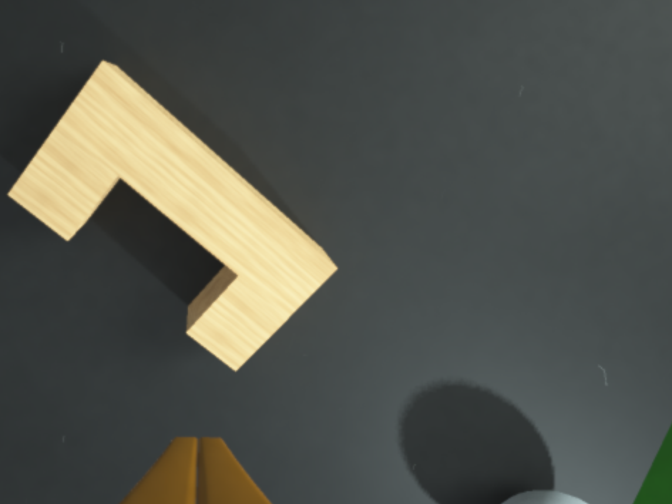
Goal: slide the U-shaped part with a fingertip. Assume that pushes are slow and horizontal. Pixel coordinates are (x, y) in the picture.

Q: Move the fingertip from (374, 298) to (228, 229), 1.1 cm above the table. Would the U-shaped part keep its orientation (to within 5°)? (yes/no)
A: yes
